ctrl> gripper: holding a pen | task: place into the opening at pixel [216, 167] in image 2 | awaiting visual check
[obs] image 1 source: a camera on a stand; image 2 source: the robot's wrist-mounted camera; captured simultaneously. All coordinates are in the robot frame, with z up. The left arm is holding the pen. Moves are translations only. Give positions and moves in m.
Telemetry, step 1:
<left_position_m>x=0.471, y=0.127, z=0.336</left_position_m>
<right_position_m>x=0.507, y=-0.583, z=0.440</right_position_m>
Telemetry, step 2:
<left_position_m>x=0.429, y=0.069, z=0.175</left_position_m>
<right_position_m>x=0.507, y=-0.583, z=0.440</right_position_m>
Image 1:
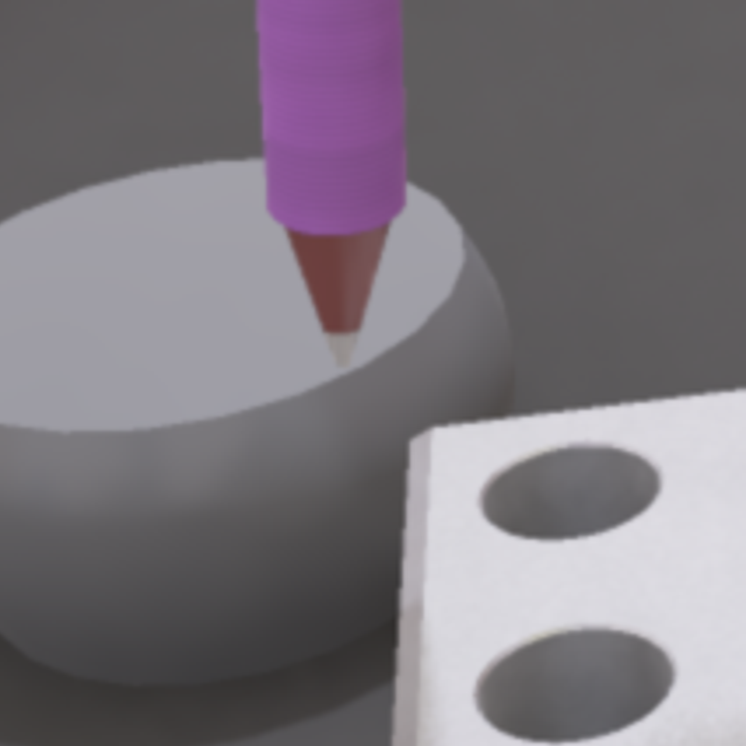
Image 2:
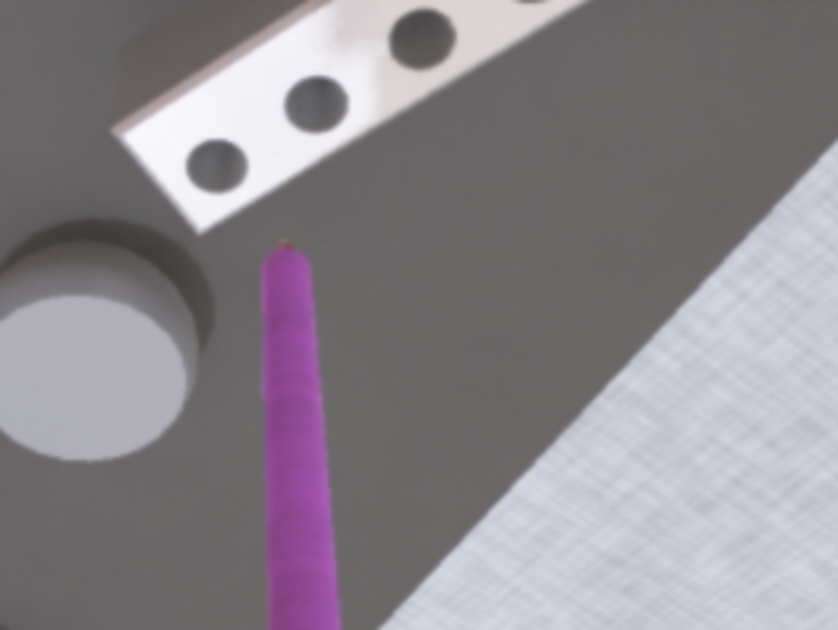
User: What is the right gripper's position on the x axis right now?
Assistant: 0.507 m
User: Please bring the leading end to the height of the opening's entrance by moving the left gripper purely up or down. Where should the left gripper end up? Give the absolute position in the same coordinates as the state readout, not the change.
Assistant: x=0.429, y=0.069, z=0.160
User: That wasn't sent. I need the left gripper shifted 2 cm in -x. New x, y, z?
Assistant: x=0.409, y=0.069, z=0.175
